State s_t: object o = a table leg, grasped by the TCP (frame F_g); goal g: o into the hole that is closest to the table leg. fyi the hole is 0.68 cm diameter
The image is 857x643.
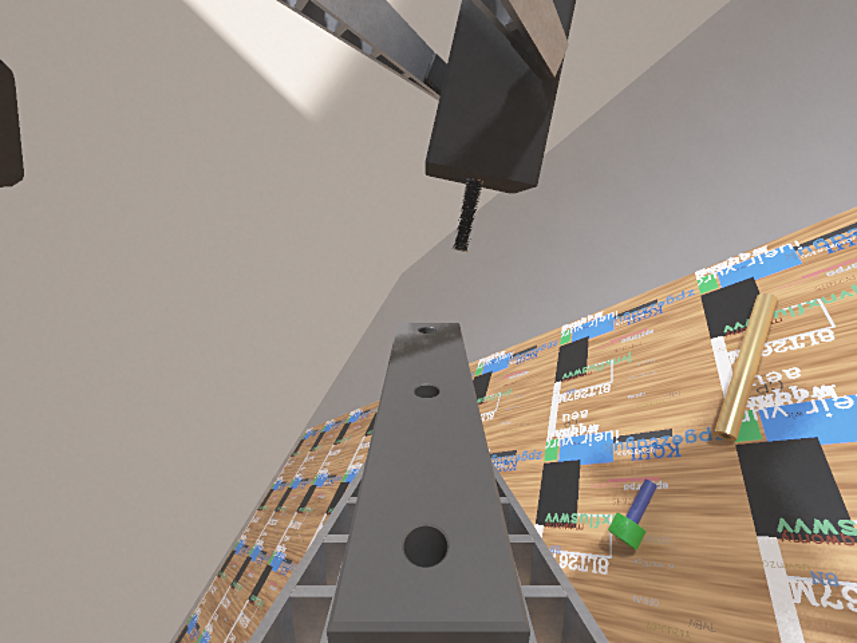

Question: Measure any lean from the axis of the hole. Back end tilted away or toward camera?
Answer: away
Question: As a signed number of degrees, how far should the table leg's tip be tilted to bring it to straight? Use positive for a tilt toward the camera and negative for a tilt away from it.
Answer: -5°
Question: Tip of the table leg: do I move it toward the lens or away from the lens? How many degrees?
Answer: Away from the lens, 5°
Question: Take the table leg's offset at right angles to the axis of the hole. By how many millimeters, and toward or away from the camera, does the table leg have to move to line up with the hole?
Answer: 2.9 mm away from the camera.
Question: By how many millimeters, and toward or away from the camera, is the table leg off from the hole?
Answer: 2.9 mm toward the camera.
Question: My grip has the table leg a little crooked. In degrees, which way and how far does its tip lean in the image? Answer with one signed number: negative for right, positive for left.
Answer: 11°
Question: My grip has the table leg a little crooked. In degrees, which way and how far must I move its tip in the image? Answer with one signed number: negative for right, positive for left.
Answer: -11°
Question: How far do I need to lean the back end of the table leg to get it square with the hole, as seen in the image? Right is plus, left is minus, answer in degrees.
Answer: -11°
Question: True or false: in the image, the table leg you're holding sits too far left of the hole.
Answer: False
